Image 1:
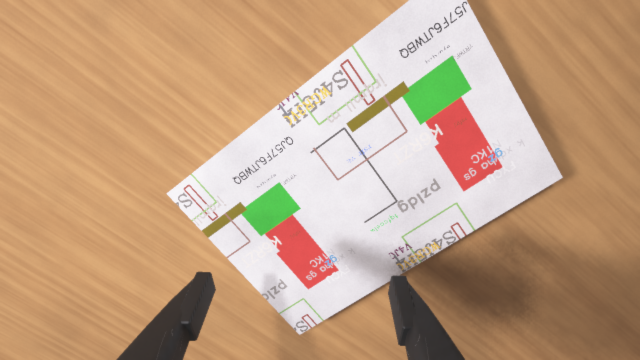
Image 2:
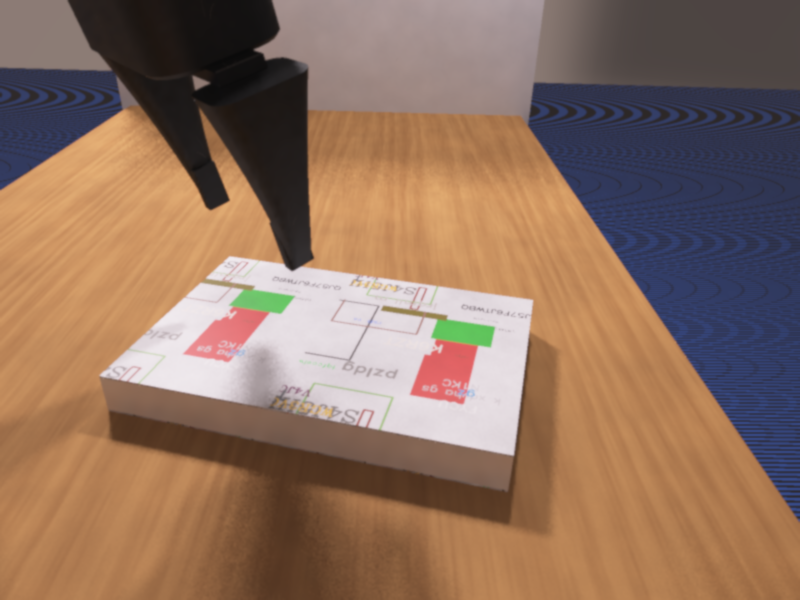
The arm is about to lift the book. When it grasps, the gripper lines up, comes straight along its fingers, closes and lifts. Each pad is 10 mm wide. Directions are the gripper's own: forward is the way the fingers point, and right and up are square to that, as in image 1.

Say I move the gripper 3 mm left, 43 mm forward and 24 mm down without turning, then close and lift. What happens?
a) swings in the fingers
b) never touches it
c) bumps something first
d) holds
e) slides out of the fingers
b
